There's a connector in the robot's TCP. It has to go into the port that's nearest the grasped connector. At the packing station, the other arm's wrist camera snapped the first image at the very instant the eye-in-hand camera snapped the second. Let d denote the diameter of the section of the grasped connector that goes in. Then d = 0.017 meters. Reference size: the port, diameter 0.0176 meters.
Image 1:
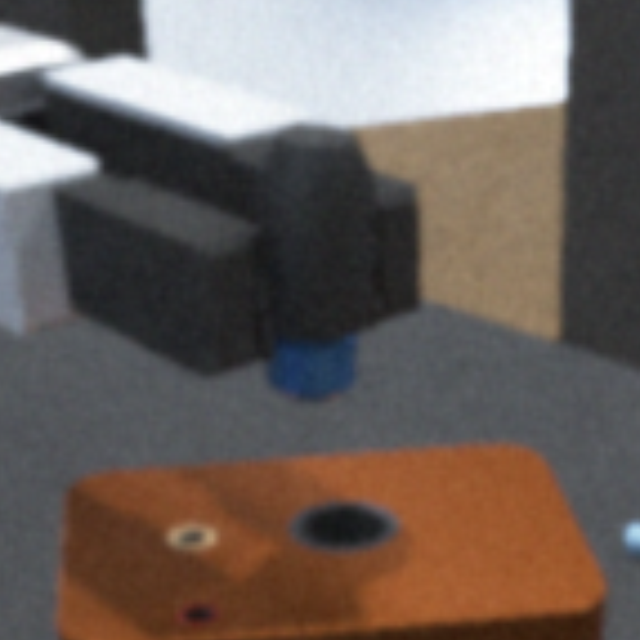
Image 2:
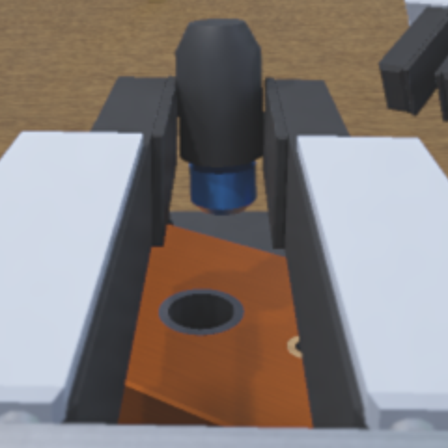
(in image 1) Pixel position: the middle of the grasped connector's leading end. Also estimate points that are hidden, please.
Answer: [310, 390]

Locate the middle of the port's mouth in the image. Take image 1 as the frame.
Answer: [344, 526]

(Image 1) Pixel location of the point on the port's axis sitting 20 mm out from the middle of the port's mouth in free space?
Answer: [341, 434]

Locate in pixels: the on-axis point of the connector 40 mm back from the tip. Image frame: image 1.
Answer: [315, 177]

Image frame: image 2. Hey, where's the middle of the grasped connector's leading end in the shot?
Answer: [224, 206]

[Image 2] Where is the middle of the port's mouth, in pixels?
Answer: [201, 310]

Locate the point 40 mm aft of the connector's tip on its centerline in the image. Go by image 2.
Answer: [218, 51]

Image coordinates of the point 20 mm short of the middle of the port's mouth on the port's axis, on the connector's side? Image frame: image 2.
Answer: [201, 240]

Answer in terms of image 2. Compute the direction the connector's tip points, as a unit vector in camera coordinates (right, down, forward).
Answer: [0.04, 0.99, 0.16]

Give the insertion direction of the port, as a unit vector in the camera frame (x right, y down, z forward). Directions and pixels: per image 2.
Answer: [0.00, 0.98, 0.20]

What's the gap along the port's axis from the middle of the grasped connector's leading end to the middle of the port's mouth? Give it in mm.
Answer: 30.1 mm

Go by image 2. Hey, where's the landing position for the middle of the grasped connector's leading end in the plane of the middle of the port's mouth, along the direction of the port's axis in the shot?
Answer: [223, 314]

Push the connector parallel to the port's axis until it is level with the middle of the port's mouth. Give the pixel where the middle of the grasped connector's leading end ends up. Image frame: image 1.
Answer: [316, 532]

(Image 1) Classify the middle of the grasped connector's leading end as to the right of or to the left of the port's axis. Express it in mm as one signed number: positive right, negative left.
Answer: -5.6

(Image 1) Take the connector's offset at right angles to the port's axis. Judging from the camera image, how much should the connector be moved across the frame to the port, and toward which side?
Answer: 5.6 mm toward the right

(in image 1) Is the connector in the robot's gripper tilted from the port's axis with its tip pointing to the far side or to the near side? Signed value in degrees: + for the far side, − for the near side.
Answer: 1

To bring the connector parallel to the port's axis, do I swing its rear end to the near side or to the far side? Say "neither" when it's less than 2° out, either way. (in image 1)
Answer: neither

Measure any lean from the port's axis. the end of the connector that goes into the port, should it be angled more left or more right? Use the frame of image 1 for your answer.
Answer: right

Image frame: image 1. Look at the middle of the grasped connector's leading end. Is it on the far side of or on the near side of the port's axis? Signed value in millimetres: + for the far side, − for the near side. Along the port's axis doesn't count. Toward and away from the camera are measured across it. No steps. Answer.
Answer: -2.2

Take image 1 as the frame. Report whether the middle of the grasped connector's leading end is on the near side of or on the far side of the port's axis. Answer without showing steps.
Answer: near side

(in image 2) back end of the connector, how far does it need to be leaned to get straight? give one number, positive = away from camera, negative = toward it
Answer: -3°

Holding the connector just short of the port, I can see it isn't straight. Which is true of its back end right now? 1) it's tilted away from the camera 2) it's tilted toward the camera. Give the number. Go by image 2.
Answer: 1

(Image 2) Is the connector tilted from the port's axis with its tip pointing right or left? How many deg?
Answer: right, 2°

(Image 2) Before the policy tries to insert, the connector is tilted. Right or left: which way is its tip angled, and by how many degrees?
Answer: Right, 2 degrees

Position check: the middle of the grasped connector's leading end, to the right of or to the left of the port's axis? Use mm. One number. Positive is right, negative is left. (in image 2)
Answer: 5.8

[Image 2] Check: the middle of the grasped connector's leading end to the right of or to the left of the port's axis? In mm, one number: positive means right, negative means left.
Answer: 5.8
